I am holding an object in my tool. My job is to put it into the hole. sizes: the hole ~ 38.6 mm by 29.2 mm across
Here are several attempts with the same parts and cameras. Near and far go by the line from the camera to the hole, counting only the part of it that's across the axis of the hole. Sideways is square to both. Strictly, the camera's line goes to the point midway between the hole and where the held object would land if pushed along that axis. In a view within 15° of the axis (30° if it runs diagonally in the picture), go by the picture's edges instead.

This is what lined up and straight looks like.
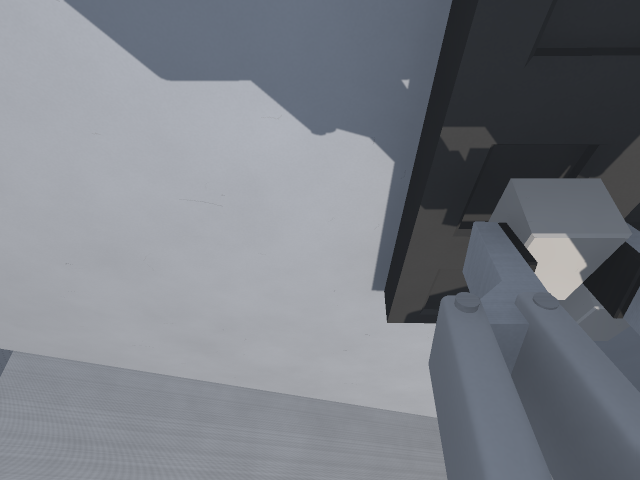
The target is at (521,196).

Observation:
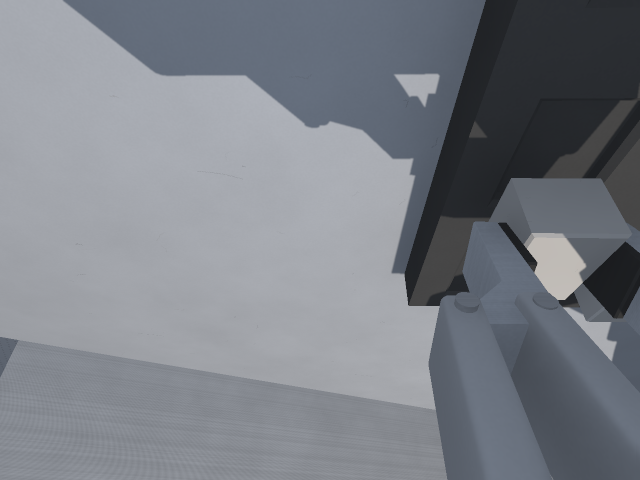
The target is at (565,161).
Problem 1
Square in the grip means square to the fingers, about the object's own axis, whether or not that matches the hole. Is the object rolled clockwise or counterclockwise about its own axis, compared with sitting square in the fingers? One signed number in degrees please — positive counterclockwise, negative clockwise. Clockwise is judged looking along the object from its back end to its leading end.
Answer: 0
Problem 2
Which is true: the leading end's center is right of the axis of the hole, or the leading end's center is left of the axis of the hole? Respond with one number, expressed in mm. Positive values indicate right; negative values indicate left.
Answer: -14
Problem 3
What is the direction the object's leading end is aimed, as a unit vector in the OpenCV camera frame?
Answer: [0.03, -0.80, 0.59]

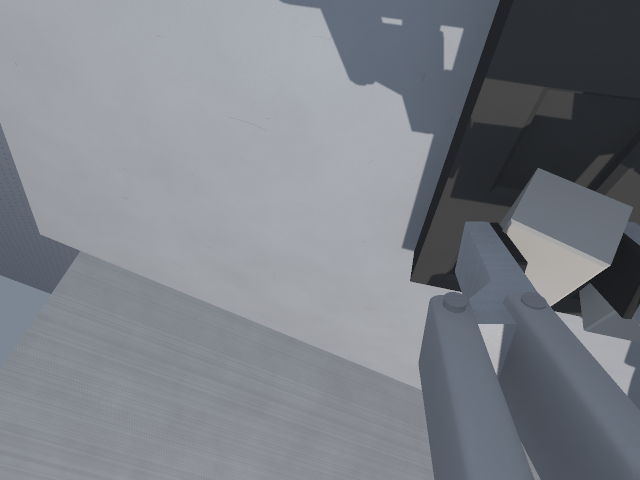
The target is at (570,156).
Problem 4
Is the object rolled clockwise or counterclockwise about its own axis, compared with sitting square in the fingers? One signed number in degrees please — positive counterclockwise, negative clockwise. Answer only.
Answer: +3
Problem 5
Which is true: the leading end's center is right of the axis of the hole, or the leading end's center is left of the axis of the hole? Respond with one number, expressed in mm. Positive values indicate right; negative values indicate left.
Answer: -6
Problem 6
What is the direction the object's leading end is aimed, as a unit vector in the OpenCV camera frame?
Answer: [0.56, -0.75, 0.35]

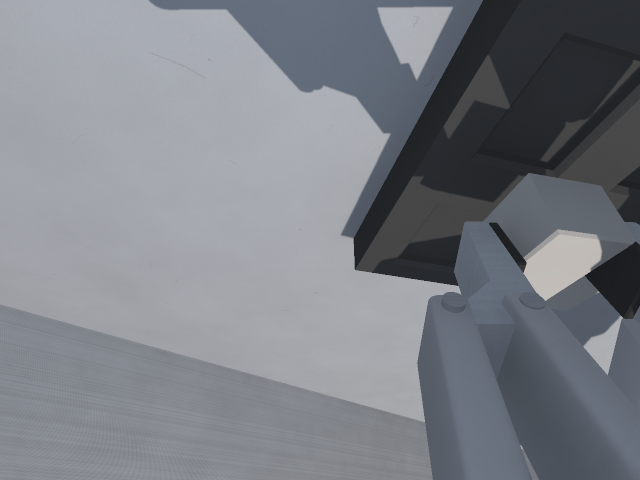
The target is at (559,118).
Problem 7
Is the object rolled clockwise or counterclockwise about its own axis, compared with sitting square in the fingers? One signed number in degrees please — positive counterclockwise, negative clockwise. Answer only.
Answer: -16
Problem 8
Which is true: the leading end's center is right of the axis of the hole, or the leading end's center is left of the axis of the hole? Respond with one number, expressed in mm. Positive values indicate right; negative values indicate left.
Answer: -19
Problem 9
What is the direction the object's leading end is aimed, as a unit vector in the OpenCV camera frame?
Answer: [-0.05, -0.81, 0.58]

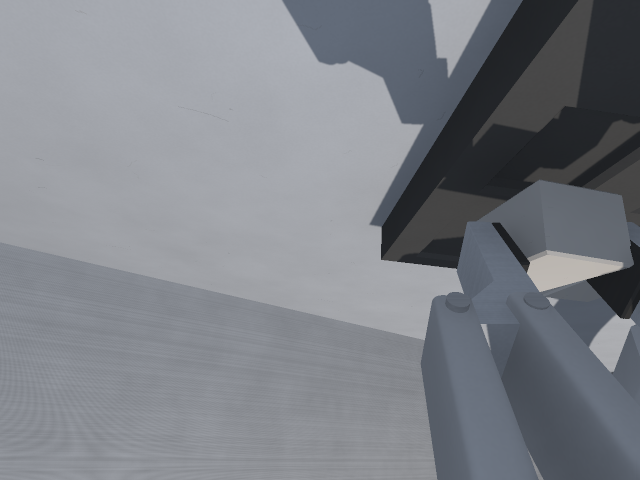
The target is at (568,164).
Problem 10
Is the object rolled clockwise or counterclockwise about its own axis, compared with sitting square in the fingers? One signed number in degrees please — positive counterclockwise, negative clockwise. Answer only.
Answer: -11
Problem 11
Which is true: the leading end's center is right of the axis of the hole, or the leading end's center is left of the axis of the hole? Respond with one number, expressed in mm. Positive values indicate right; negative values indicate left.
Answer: -10
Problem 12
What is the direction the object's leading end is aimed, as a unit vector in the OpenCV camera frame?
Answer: [0.10, -0.94, 0.34]

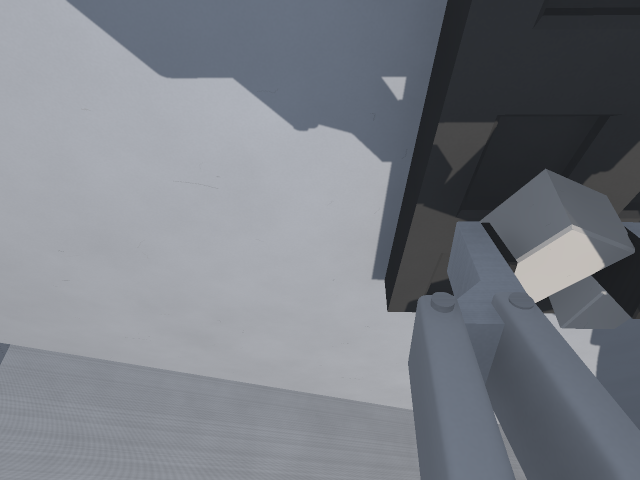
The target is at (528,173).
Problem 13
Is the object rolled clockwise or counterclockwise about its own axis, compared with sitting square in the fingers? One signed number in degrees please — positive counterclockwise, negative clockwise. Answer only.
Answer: -26
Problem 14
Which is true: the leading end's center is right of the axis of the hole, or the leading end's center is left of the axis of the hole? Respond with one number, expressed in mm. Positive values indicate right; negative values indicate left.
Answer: -4
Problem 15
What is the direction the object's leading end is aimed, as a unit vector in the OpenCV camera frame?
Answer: [0.02, -0.80, 0.59]

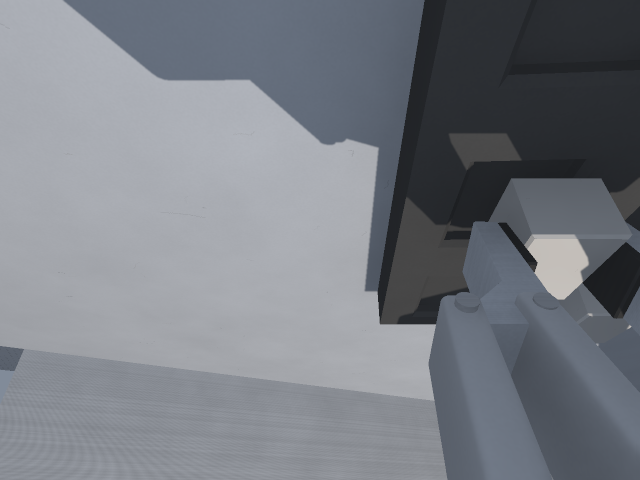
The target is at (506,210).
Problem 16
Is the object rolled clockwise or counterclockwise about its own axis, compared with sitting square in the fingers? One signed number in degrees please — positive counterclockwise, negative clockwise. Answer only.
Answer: 0
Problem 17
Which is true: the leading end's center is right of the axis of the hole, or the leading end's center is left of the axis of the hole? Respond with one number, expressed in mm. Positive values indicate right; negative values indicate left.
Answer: +5
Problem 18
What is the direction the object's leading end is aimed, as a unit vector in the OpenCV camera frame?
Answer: [0.02, -0.81, 0.58]

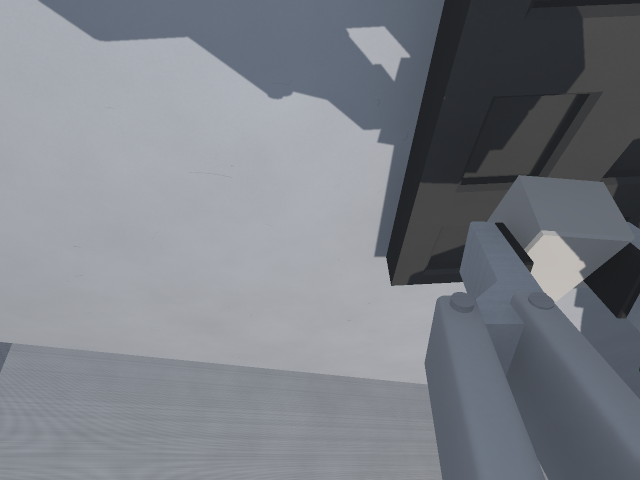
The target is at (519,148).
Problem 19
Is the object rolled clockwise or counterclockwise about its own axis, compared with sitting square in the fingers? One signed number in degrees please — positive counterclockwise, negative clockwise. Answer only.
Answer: -6
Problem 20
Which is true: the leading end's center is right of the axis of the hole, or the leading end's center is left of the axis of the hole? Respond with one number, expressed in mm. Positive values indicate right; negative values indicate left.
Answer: -6
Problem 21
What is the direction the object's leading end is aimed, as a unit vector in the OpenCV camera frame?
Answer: [0.02, -0.80, 0.59]
